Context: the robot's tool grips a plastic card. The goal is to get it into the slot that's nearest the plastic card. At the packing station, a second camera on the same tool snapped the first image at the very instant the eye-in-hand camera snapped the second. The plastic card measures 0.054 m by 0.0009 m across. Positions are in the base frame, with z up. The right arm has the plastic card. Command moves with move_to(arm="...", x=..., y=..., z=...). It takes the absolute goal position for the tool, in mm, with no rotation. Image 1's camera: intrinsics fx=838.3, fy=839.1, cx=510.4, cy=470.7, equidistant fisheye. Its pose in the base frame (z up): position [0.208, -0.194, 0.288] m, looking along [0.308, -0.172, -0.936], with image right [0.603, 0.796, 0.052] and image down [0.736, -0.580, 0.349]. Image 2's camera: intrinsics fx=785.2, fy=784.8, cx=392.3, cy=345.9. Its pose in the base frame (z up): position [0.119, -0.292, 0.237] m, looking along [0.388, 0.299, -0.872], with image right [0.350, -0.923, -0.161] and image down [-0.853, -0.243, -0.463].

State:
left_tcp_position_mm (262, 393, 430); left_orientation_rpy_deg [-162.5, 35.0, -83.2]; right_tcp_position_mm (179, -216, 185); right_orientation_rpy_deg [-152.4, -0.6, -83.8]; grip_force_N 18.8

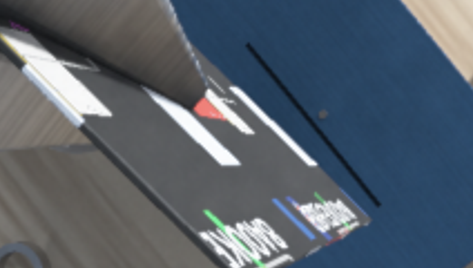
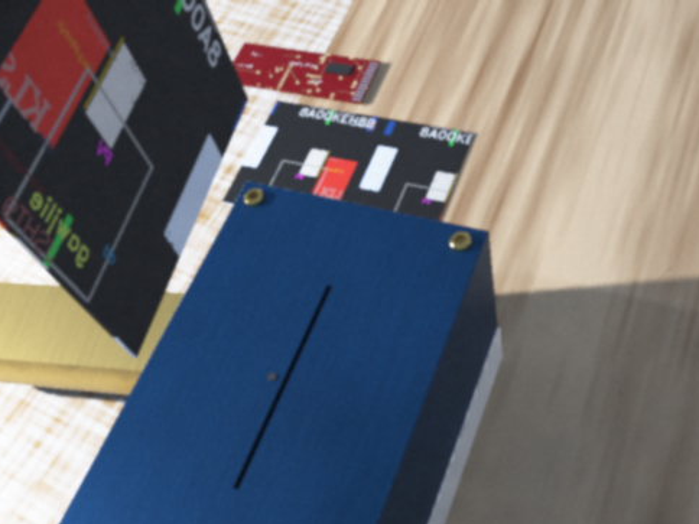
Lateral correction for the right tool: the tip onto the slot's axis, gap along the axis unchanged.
move_to(arm="right", x=176, y=-216, z=185)
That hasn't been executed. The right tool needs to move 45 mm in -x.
move_to(arm="right", x=134, y=-216, z=185)
